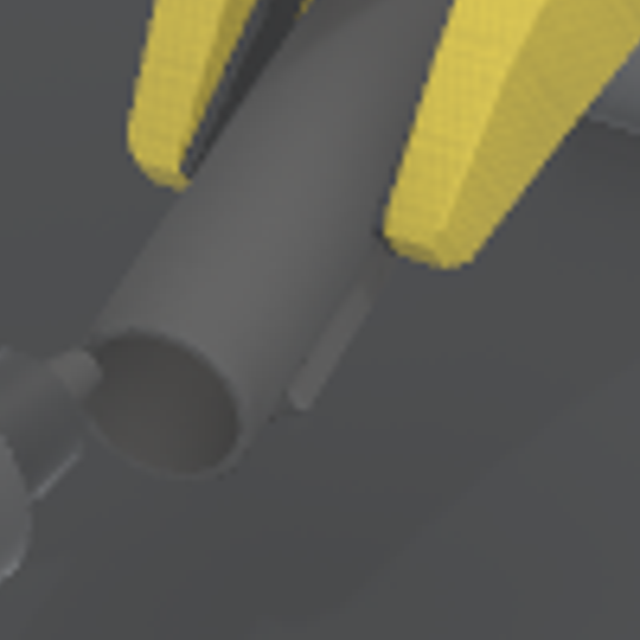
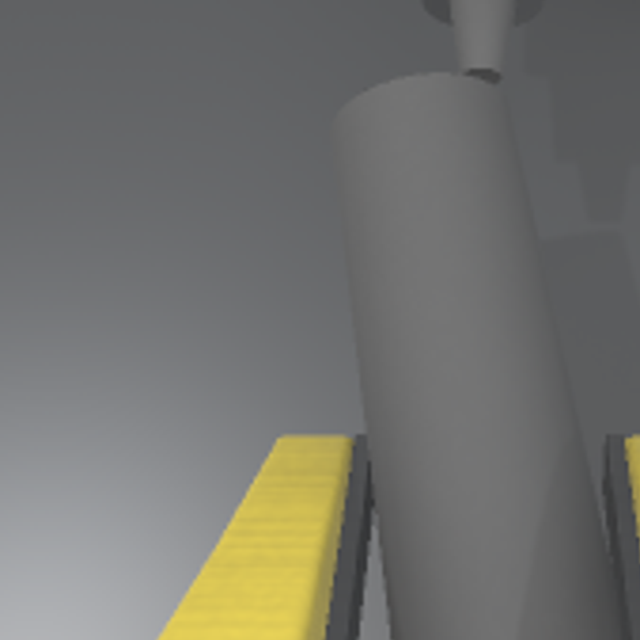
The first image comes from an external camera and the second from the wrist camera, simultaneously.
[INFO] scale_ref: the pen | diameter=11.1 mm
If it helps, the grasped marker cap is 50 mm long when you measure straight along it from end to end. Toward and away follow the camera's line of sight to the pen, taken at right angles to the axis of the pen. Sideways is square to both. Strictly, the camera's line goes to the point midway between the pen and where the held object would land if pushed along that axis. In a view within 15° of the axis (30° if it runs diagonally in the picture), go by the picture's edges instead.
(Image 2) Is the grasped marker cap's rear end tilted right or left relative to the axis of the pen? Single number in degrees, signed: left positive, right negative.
-11

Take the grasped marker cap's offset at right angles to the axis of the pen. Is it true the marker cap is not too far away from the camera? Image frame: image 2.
No

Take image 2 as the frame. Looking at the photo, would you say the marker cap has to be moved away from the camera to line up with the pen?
No

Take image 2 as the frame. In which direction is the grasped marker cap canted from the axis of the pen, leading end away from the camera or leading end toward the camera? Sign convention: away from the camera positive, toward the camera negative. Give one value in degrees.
8

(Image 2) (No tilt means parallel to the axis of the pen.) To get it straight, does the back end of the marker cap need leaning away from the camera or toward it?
Away from the camera

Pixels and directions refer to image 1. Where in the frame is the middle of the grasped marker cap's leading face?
[159, 405]

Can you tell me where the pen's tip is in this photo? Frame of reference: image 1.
[82, 369]

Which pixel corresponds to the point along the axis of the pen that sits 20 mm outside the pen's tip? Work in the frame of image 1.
[236, 250]

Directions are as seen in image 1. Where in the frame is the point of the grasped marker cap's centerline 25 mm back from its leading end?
[287, 207]

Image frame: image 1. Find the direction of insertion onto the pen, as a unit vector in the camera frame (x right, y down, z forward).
[-0.56, 0.44, -0.70]

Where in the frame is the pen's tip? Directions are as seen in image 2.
[480, 77]

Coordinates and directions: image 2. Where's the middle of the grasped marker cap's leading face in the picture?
[420, 122]

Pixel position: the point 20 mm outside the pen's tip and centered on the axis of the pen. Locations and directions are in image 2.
[474, 327]

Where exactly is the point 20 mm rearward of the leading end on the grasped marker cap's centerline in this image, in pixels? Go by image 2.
[460, 358]

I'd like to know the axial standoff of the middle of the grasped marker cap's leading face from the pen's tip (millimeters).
3 mm

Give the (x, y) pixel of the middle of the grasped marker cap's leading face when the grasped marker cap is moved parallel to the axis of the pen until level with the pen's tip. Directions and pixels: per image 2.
[422, 92]

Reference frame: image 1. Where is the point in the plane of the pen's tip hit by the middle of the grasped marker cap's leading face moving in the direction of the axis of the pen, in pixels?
[138, 421]

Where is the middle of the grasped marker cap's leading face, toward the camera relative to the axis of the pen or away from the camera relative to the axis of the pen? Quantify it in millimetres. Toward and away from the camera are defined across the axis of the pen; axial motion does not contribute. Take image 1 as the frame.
toward, 1 mm

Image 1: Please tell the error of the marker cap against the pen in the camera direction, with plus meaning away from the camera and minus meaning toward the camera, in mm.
-1 mm

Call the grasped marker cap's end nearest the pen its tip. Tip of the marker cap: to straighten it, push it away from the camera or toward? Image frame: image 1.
Away

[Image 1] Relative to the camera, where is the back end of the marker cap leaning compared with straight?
Away from the camera
